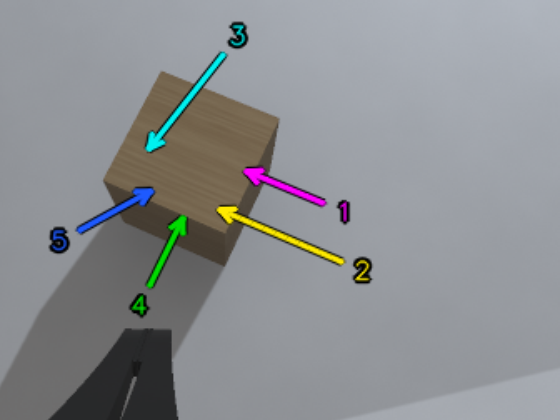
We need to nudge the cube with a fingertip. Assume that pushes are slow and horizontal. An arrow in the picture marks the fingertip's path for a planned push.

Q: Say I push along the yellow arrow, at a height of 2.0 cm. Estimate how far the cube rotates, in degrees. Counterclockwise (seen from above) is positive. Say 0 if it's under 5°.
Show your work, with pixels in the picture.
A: The push goes from (341, 261) to (220, 209).
In the picture, it goes mostly left.
The center of mass is at (195, 174).
The push's line passes below the center of mass.
Pushing left, below the center of mass, turns it clockwise.
Answer: -12
